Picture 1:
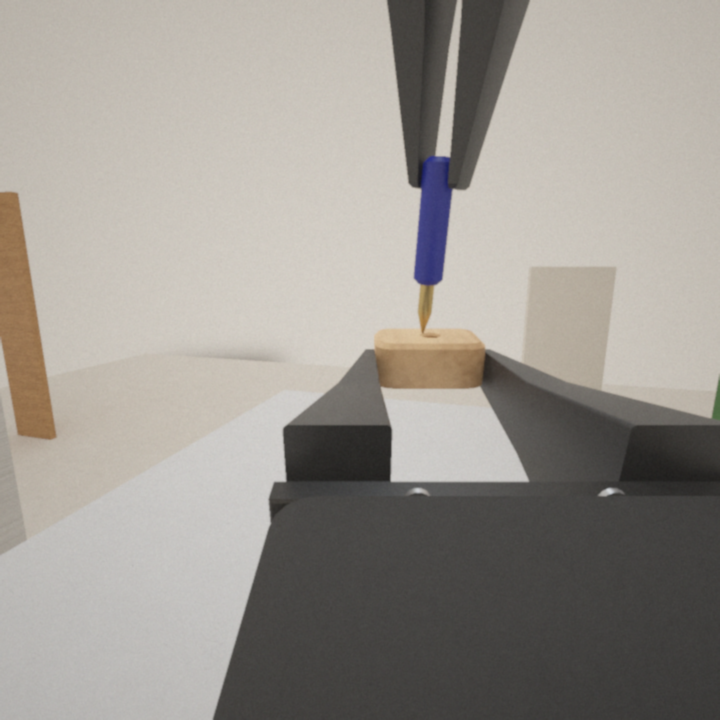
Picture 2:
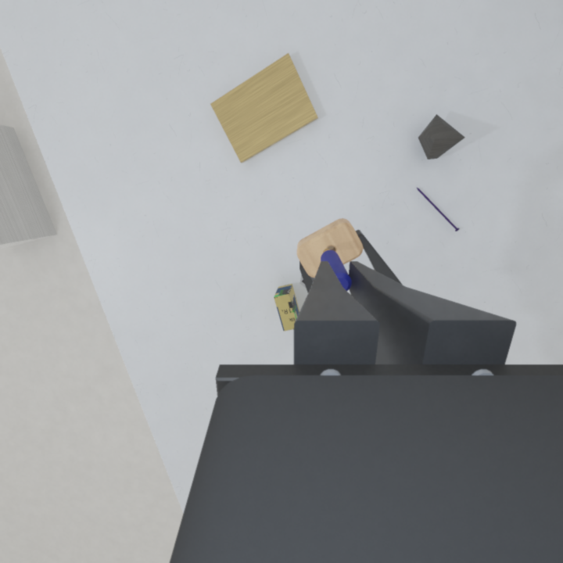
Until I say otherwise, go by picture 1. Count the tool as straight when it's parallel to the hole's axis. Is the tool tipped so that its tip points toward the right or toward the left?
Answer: Its tip points toward the left.

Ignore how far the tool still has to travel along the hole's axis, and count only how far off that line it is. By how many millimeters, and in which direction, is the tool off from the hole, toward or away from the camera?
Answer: 2.4 mm away from the camera

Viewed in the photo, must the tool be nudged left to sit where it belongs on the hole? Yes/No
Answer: No
